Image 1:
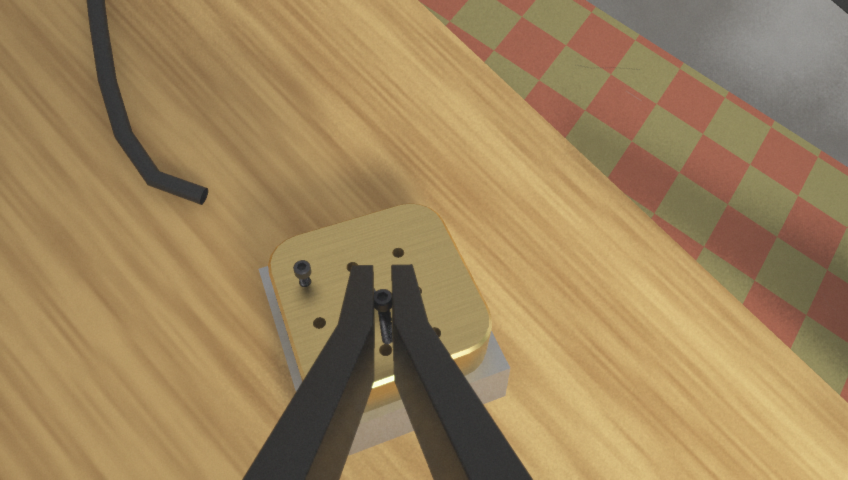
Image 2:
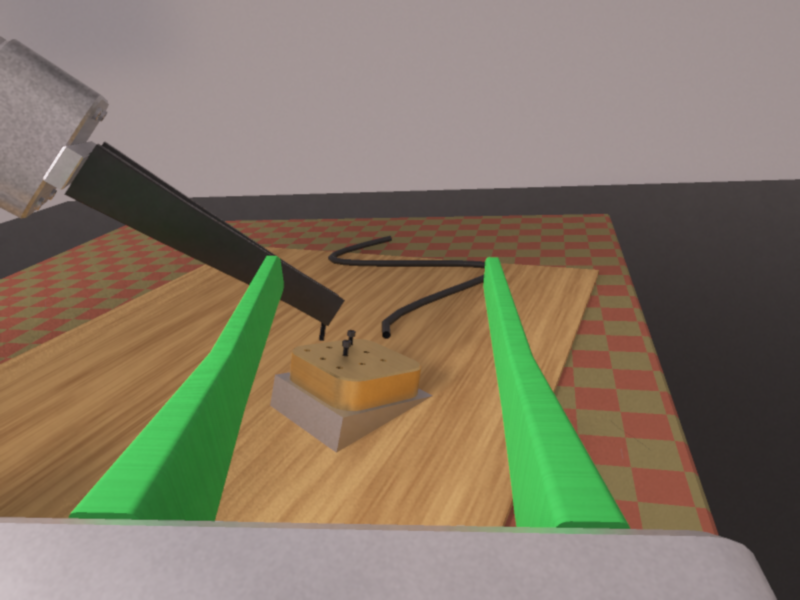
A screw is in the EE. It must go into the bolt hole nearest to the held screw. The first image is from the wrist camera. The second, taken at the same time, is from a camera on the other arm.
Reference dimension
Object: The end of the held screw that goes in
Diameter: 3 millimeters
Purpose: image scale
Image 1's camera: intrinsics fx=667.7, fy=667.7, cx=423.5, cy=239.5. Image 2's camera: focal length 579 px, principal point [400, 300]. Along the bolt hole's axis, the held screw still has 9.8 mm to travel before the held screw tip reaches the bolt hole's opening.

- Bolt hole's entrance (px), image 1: [385, 350]
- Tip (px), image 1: [387, 339]
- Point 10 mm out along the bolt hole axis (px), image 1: [384, 332]
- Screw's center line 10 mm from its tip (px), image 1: [385, 318]
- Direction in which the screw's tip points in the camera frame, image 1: [0.02, 0.62, 0.78]
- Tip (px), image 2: [321, 340]
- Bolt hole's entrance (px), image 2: [322, 358]
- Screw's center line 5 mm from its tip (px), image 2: [322, 330]
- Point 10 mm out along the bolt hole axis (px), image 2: [324, 339]
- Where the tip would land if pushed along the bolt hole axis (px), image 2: [319, 359]
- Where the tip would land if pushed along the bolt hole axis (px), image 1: [388, 356]
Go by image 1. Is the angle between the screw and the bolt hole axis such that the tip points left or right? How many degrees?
2° right
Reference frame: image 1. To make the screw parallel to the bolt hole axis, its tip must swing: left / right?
Left
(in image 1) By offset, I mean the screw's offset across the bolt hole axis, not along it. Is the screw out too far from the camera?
No
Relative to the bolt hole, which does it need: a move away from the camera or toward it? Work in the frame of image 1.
away
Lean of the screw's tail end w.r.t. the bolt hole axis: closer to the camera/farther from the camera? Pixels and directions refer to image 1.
Farther
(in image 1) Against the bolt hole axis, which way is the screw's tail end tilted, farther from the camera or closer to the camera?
Farther
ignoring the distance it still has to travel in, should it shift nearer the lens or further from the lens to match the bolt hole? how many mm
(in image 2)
further from the lens, 1.2 mm
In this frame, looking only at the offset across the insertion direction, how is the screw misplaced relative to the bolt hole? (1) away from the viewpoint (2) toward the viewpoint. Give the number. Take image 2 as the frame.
2
